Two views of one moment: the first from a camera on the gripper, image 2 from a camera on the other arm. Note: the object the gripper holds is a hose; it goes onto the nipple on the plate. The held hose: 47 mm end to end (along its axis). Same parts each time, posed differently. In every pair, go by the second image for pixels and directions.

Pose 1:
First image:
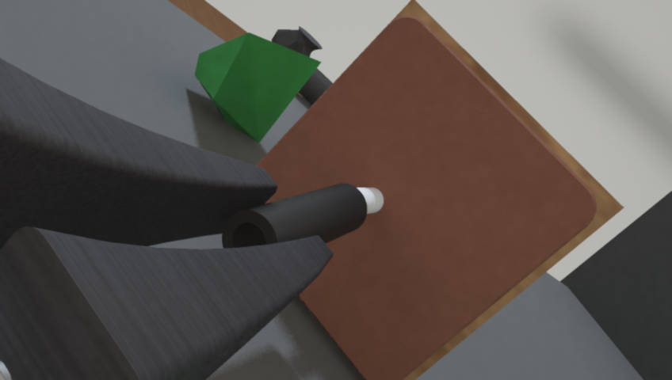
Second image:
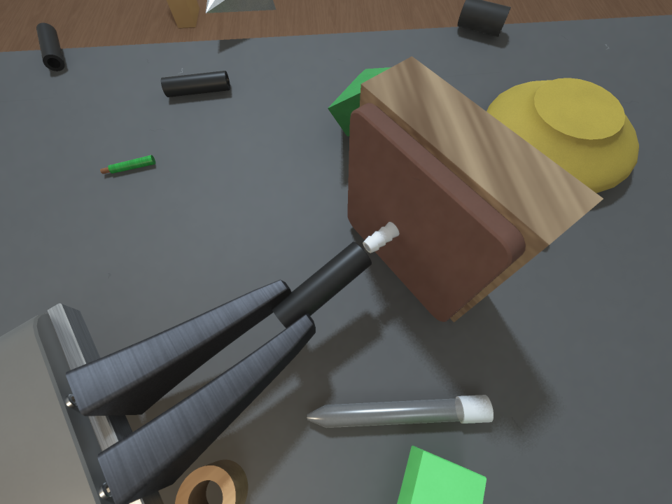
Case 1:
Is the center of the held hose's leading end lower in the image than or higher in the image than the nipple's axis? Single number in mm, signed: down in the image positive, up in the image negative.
0.8
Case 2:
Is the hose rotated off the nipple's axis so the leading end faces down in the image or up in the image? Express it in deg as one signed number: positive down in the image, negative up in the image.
-4
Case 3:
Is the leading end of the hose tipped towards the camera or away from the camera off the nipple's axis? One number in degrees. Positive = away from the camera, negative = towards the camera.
-6
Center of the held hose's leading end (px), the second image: [362, 252]
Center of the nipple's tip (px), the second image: [367, 247]
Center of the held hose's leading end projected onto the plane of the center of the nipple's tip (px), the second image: [367, 249]
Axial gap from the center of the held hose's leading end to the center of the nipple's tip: 2.8 mm

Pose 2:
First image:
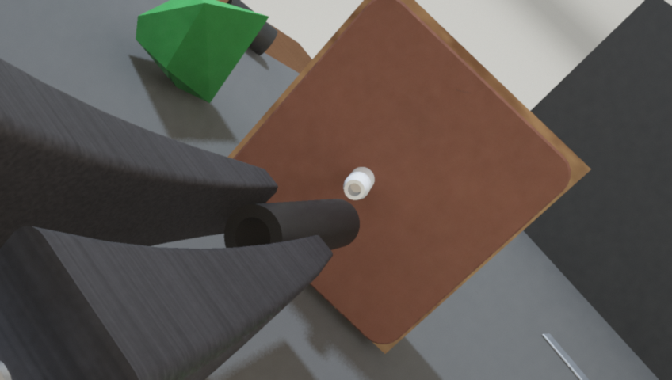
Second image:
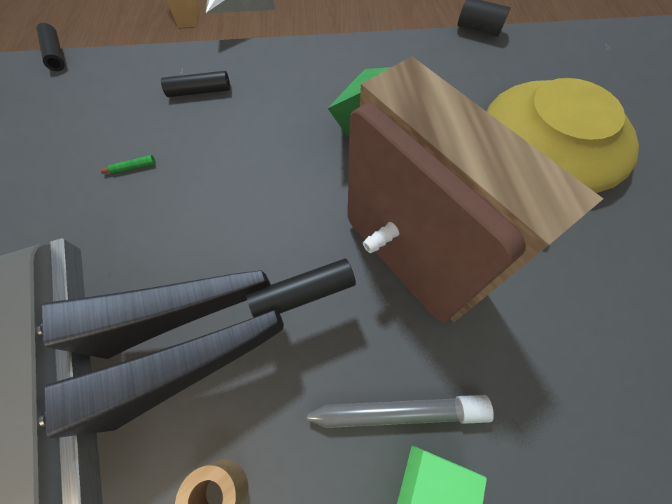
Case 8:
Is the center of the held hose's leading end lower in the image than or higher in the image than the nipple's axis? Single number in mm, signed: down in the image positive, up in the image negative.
4.7
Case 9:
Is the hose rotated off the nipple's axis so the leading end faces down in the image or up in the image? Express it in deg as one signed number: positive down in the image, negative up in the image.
15
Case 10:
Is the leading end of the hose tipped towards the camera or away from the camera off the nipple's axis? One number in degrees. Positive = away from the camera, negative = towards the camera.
-4
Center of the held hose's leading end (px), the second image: [350, 271]
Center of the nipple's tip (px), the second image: [367, 247]
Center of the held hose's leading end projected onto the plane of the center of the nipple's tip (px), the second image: [369, 258]
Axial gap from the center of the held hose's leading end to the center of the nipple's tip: 11.6 mm

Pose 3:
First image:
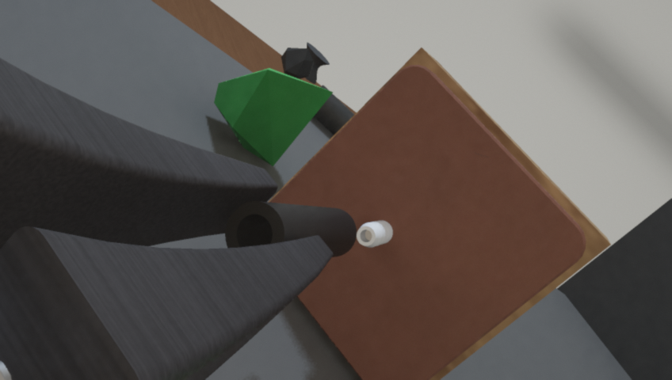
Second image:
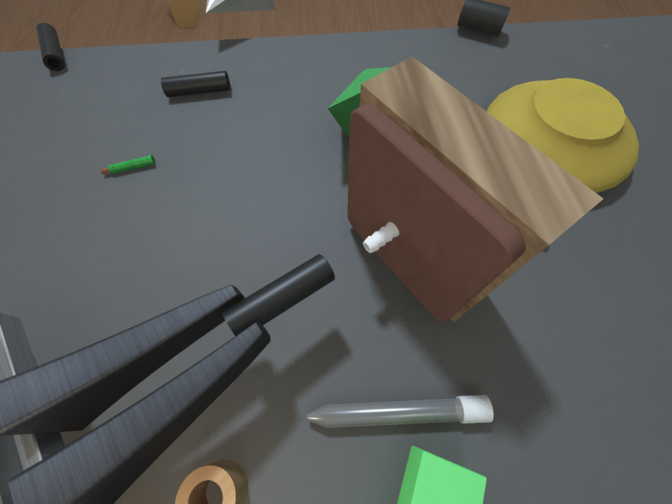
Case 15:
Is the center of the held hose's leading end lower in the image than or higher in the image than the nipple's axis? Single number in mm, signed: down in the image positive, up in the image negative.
-3.3
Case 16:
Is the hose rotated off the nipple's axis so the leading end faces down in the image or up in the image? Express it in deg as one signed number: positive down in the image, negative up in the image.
3
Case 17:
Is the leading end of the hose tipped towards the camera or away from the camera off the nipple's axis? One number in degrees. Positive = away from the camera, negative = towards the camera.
3
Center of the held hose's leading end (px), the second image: [326, 266]
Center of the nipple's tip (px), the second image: [367, 247]
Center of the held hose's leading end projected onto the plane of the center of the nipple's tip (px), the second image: [362, 242]
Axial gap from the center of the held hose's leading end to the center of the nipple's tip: 20.4 mm

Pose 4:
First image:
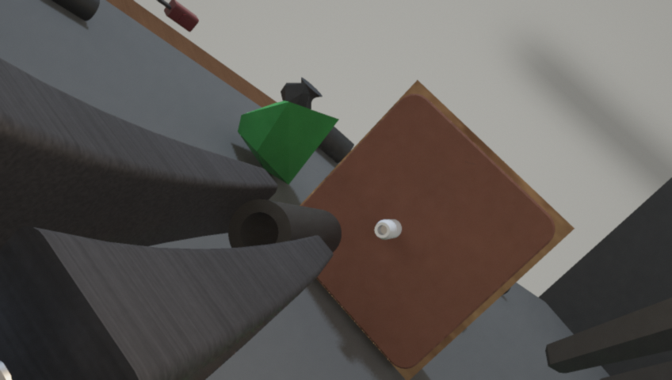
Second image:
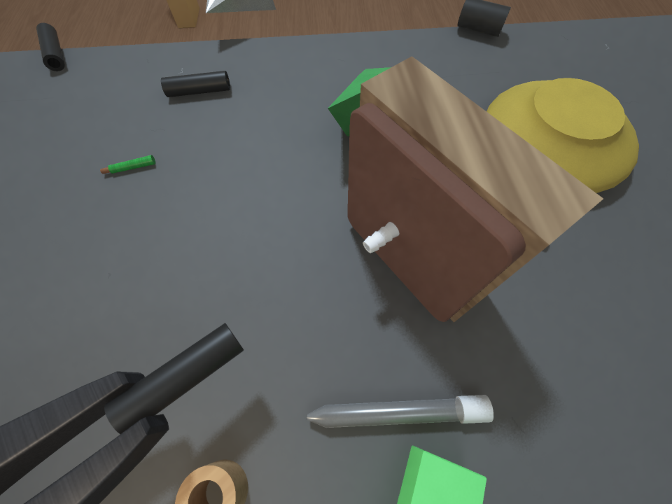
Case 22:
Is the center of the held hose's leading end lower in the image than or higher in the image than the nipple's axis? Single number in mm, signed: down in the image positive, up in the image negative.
-1.4
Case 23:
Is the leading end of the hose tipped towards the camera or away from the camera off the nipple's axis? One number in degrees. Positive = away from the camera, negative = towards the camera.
7
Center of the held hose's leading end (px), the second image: [234, 336]
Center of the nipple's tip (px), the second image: [367, 247]
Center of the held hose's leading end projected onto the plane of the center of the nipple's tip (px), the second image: [365, 244]
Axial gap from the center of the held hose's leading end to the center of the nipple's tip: 68.4 mm

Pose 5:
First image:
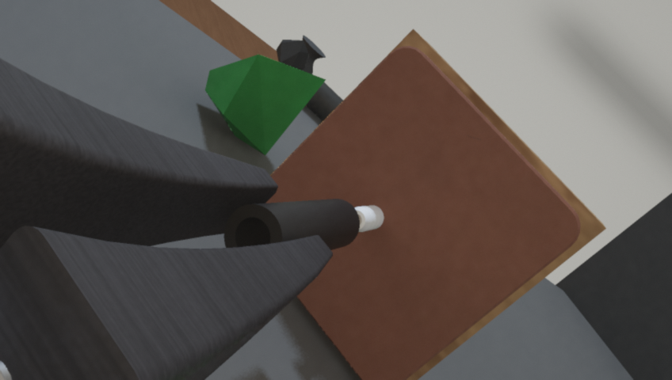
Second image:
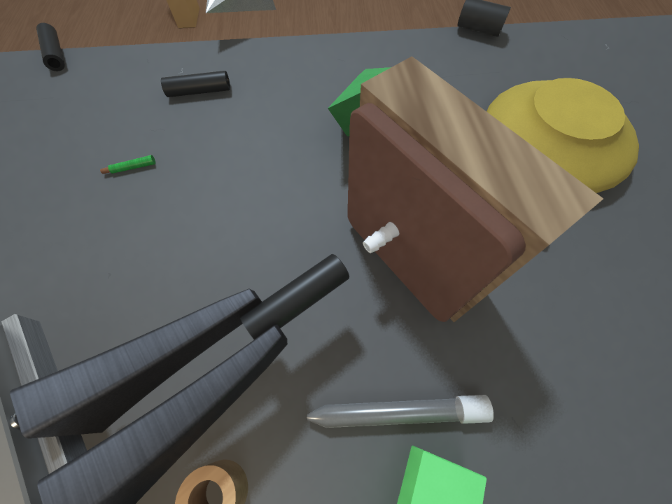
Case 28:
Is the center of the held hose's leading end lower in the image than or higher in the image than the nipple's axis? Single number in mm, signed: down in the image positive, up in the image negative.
0.0
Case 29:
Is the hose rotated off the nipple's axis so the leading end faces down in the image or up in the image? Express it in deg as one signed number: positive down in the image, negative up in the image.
0
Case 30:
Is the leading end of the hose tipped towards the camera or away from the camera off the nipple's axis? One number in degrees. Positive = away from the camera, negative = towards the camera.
0
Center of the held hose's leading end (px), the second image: [340, 266]
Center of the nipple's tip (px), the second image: [367, 247]
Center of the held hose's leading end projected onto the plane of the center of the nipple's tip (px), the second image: [367, 247]
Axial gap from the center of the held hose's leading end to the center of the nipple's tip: 15.3 mm
